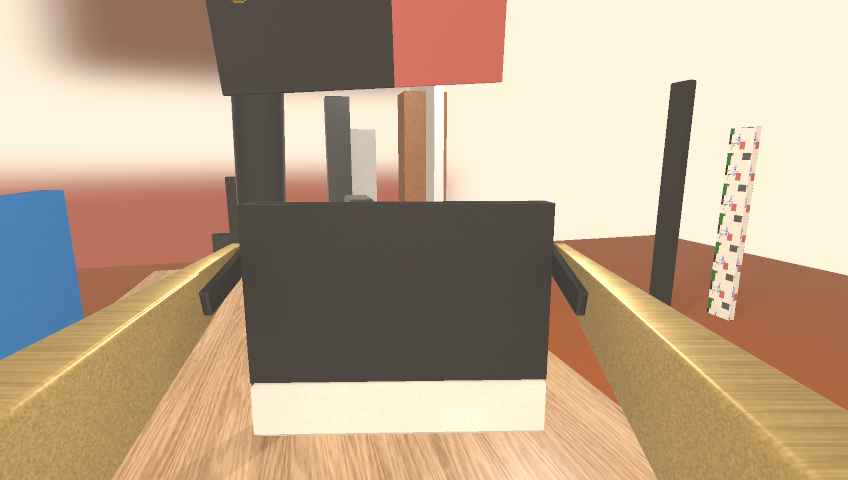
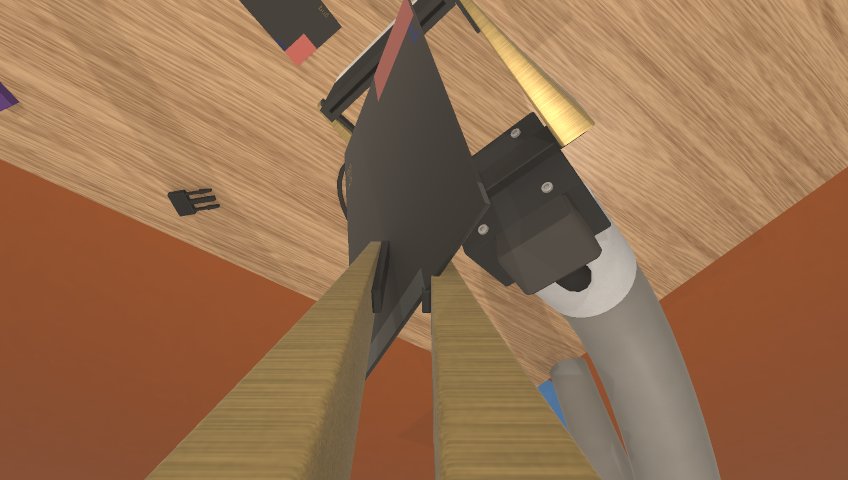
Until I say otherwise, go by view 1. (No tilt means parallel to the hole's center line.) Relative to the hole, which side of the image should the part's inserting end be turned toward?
Left
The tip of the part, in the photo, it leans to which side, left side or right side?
right
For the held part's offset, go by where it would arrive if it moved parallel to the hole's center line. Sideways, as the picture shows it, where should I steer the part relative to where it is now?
Further right
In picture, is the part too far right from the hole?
No
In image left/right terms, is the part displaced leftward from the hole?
Yes
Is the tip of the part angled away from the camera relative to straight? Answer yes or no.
yes
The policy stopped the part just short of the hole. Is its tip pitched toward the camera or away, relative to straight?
Its tip is pitched away from the camera.
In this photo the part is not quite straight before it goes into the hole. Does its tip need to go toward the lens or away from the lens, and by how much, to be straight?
Toward the lens, 13°
